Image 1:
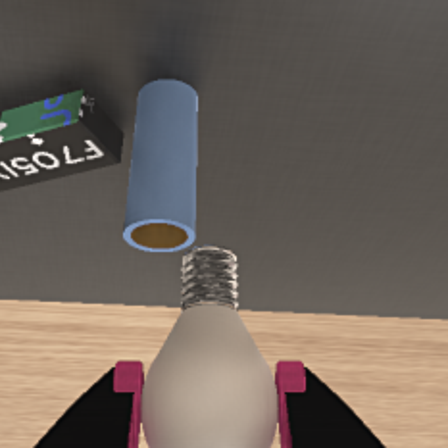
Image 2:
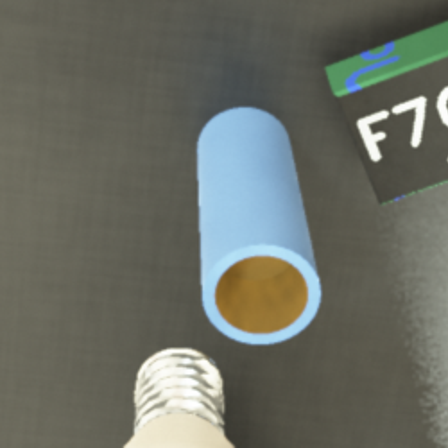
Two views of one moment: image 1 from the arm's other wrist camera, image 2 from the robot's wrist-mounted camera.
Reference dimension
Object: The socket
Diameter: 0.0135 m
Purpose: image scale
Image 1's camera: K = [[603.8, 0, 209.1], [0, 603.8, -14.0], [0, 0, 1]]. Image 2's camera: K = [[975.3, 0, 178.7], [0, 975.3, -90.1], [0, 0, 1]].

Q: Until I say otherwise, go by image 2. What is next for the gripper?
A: Move the held light bulb 0.012 m right and 0.007 m closer to the camera. Then slide it straight in.
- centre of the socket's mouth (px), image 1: [159, 236]
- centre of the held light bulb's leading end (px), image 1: [209, 256]
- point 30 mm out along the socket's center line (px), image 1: [150, 384]
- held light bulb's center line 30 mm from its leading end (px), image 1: [209, 423]
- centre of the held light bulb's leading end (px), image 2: [179, 380]
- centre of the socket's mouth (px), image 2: [261, 295]
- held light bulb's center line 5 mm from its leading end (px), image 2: [179, 408]
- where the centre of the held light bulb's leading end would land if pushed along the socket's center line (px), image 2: [179, 339]
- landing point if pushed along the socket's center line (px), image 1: [209, 221]

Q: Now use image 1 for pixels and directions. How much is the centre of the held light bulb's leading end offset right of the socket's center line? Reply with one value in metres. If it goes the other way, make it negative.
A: 0.011

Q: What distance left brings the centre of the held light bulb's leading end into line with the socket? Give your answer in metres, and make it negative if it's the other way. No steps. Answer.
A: 0.011

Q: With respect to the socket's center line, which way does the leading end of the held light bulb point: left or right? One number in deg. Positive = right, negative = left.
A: 0
